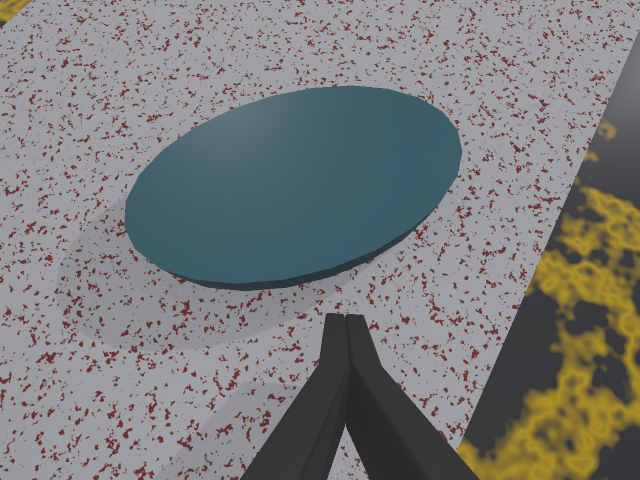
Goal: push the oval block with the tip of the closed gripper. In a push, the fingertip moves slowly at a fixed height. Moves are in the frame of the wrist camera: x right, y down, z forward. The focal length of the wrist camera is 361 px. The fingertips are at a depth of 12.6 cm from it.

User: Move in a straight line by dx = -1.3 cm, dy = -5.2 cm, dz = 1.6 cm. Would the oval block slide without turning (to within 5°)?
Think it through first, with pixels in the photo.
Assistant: The push goes from [342, 342] to [308, 199].
In the photo, it goes mostly up.
The center of mass is at [300, 185].
The push's line passes through the center of mass.
Pushing up, through the center of mass, slides it with almost no turn.
Answer: Yes
